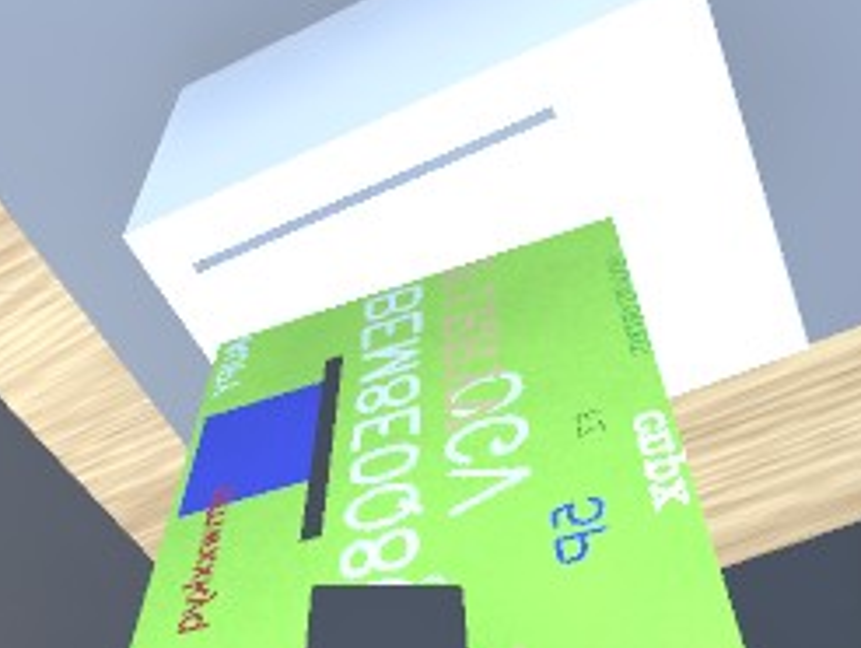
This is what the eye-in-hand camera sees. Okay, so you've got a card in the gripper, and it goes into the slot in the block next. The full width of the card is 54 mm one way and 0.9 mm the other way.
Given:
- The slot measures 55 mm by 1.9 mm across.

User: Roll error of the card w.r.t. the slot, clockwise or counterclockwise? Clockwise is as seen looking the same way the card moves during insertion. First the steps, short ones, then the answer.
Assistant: Across its tip, its midline runs from (230,342) to (602,221)
Matched to the slot, that would run from (237,353) to (597,208)
So it's rolled about 4° clockwise
Answer: Clockwise

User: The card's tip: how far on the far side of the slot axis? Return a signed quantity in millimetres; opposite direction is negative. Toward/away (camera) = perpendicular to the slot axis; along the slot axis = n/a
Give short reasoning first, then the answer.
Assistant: Tip at (408,284), slot at (366,194)
Gap along the axis ≈ 15.0 mm
Pushed straight in, it lands at (407,228)
Its miss has a component of 33.8 px farther from the camera
Scale that way ≈ 6.51 px/mm
Offset = 33.8 / 6.51 = 5.2 mm
Answer: 5.2

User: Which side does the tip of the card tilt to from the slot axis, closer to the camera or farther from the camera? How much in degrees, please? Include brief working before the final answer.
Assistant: Tip at (408,284)
50 mm back along its center line: (399,552)
If it were straight, that would be at (415,564)
The difference has a component of 12.1 px closer to the camera
At about 7.67 px/mm, that's 12.1 / 7.67 = 1.6 mm
Its rear end leans asin(1.6 / 50) = 2° that way, so its tip points farther from the camera
Answer: Farther, 2 degrees

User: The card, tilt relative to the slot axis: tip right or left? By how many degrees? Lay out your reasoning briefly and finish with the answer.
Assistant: Tip at (408,284)
50 mm back along its center line: (399,552)
If it were straight, that would be at (415,564)
The difference has a component of 16.1 px left
At about 10.81 px/mm, that's 16.1 / 10.81 = 1.5 mm
Its rear end leans asin(1.5 / 50) = 2° that way, so its tip points right
Answer: Right, 2 degrees
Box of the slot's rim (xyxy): [193, 107, 553, 272]
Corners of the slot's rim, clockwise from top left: (193,262), (548,107), (553,119), (200,272)
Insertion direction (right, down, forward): [0.00, -0.61, 0.79]
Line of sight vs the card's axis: 29 degrees
